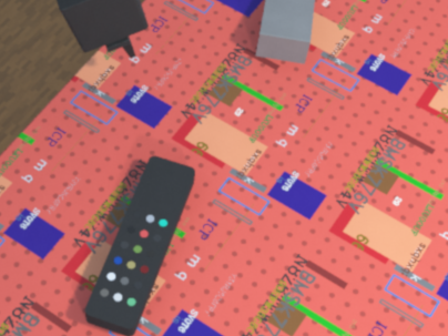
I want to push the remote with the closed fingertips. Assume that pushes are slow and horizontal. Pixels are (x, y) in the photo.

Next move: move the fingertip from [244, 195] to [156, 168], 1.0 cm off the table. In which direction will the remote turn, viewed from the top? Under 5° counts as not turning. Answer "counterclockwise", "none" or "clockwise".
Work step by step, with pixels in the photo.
In the photo, it goes mostly left.
The center of mass is at [142, 242].
The push's line passes above the center of mass.
Pushing left, above the center of mass, turns it counterclockwise.
Answer: counterclockwise
